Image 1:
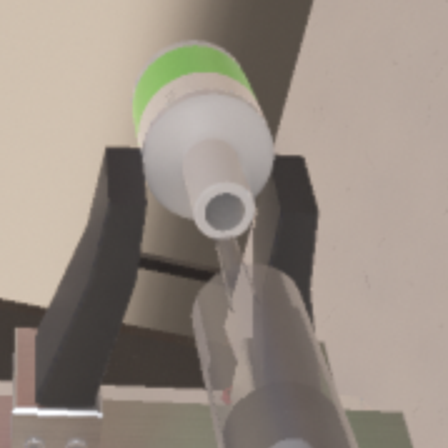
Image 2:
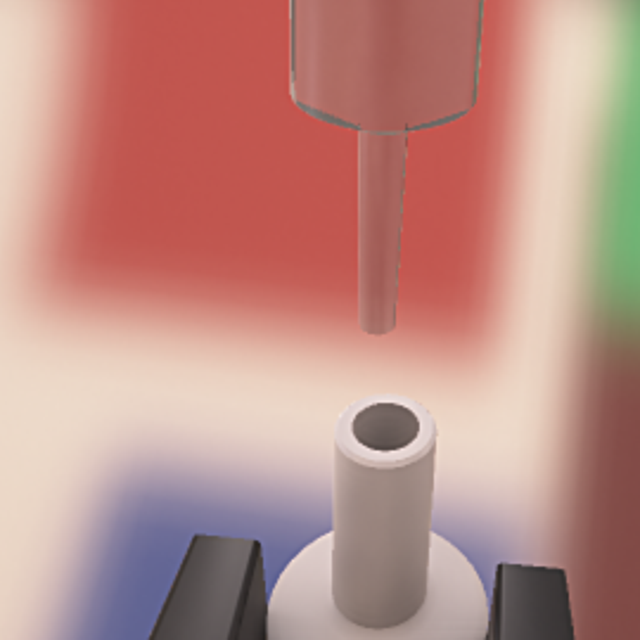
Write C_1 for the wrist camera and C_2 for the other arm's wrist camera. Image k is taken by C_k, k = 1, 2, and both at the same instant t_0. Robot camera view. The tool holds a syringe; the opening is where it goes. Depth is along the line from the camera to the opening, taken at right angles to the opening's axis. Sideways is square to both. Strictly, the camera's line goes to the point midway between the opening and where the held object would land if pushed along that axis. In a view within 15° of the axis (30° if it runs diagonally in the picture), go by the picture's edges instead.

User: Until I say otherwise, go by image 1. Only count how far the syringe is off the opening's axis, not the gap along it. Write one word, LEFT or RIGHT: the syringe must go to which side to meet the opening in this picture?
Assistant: RIGHT
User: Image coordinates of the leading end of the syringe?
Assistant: (226, 244)
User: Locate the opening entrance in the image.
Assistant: (224, 212)
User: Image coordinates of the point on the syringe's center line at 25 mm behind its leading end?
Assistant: (249, 322)
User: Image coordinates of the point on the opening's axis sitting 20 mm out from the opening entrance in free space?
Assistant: (241, 265)
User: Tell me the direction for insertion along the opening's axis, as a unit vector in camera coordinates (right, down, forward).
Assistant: [0.00, -0.55, 0.84]
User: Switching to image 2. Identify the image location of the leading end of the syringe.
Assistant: (377, 323)
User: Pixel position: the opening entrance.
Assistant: (385, 426)
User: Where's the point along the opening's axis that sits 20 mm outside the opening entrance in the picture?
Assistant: (392, 242)
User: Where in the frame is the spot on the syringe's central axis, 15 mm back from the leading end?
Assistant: (382, 174)
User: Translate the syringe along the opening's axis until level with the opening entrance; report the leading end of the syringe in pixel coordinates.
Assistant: (373, 428)
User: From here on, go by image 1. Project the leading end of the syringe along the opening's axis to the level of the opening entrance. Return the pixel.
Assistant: (217, 214)
